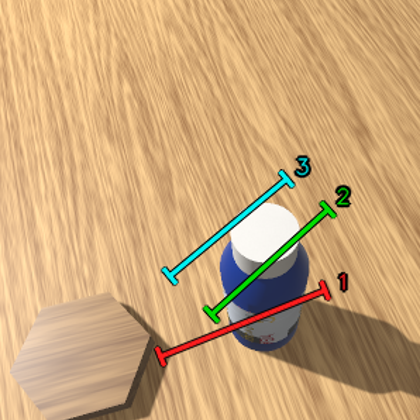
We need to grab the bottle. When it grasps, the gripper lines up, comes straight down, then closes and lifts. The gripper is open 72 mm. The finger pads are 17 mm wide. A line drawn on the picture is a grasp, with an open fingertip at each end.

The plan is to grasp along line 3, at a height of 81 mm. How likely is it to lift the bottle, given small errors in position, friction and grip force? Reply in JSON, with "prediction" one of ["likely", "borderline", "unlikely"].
{"prediction": "unlikely"}
